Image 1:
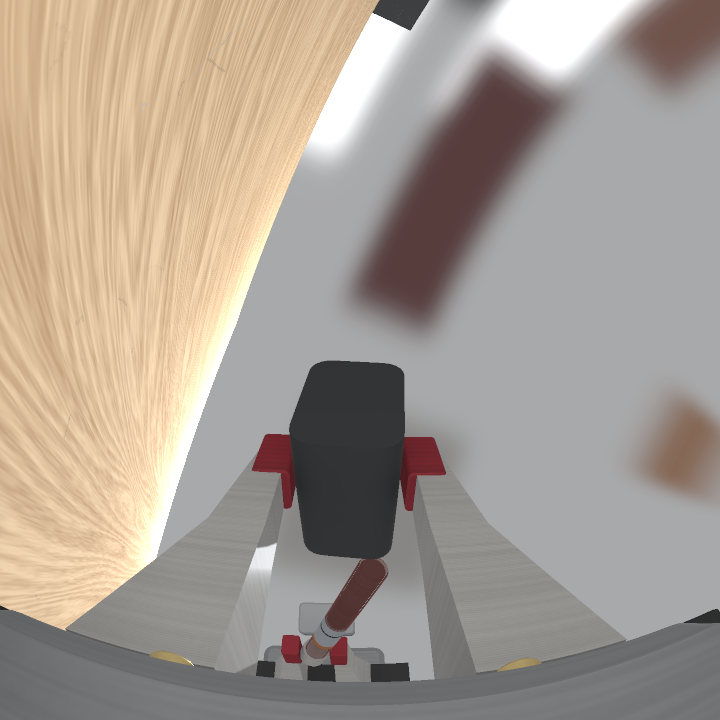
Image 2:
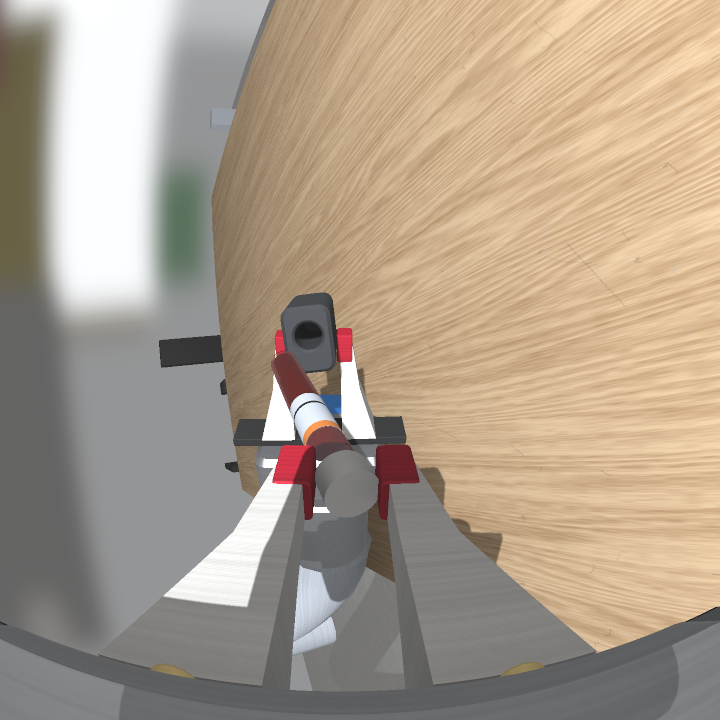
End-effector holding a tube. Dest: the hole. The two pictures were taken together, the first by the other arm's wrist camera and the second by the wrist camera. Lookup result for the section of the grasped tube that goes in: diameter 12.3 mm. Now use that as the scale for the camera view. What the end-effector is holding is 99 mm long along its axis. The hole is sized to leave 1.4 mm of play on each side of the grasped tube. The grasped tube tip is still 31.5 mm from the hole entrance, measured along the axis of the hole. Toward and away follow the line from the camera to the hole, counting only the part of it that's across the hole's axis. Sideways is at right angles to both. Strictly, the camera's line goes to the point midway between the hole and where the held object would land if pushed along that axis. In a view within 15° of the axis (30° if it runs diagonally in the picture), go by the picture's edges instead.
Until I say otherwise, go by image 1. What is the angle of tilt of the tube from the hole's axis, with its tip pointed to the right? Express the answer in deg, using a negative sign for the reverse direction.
+18
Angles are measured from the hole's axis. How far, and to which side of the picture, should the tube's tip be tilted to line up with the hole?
18° to the left
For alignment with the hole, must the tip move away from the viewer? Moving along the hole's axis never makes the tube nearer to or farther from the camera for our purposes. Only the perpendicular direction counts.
yes
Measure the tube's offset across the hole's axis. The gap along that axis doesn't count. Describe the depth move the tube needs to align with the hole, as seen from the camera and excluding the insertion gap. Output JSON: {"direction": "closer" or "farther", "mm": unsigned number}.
{"direction": "farther", "mm": 3.6}
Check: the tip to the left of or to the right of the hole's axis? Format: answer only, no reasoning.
right
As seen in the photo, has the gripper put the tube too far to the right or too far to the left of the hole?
It has put it too far to the right.
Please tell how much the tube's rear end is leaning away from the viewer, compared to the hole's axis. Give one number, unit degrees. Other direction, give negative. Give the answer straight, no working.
-3
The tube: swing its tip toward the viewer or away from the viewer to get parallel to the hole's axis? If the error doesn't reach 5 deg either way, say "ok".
ok
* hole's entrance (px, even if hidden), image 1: [351, 508]
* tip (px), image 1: [374, 567]
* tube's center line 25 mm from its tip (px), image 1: [353, 597]
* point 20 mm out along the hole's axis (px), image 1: [351, 542]
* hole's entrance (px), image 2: [308, 336]
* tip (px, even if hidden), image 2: [283, 362]
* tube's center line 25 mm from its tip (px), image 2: [294, 383]
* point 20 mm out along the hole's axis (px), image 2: [304, 347]
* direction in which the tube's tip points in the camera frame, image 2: [-0.32, -0.33, 0.89]
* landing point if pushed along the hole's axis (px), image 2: [292, 344]
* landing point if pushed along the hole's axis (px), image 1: [378, 517]
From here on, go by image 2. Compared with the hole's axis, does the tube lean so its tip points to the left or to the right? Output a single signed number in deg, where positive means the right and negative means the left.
-17
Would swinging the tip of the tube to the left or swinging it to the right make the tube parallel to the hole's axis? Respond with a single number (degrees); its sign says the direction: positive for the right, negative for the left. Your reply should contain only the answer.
+17
